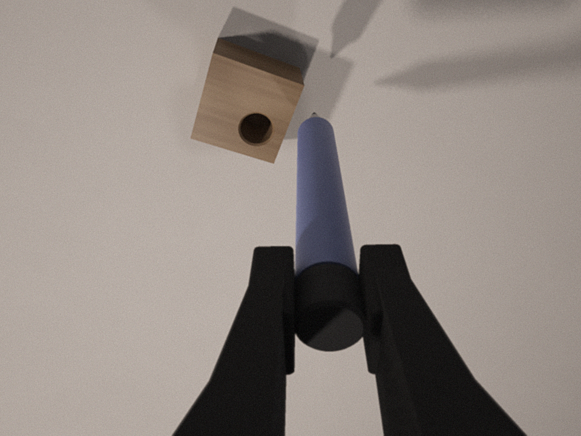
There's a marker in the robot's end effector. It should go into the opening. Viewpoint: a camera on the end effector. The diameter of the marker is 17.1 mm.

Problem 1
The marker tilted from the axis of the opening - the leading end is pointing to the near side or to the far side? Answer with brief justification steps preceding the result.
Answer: Leading end at (314, 113)
50 mm back along its center line: (317, 153)
If it were straight, that would be at (326, 158)
The difference has a component of 5.2 px to the near side
At about 2.11 px/mm, that's 5.2 / 2.11 = 2.5 mm
Its back end leans asin(2.5 / 50) = 3° that way, so its leading end points to the far side
Answer: Far side
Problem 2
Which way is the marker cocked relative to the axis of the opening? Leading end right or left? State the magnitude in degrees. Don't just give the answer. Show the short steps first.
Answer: Leading end at (314, 113)
50 mm back along its center line: (317, 153)
If it were straight, that would be at (326, 158)
The difference has a component of 8.8 px left
At about 2.36 px/mm, that's 8.8 / 2.36 = 3.7 mm
Its back end leans asin(3.7 / 50) = 4° that way, so its leading end points right
Answer: Right, 4°
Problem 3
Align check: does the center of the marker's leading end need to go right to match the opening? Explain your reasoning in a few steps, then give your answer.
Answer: Leading end at (314, 113), opening at (256, 129)
Gap along the axis ≈ 7.6 mm
Pushed straight in, it lands at (312, 108)
Its miss has a component of 58.3 px right
Scale that way ≈ 1.85 px/mm
Offset = 58.3 / 1.85 = 31.5 mm
Answer: No
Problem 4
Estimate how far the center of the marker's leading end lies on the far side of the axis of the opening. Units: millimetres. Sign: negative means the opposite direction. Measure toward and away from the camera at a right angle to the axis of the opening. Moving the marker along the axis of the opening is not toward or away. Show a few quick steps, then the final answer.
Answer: Leading end at (314, 113), opening at (256, 129)
Gap along the axis ≈ 7.6 mm
Pushed straight in, it lands at (312, 108)
Its miss has a component of 13.9 px to the near side
Scale that way ≈ 1.76 px/mm
Offset = 13.9 / 1.76 = 7.9 mm
Answer: -7.9
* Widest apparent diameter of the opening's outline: 33 px
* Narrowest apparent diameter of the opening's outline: 30 px
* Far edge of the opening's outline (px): (258, 144)
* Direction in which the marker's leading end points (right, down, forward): [0.02, -0.54, 0.84]
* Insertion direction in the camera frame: [-0.06, -0.57, 0.82]
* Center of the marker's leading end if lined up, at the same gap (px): (256, 135)
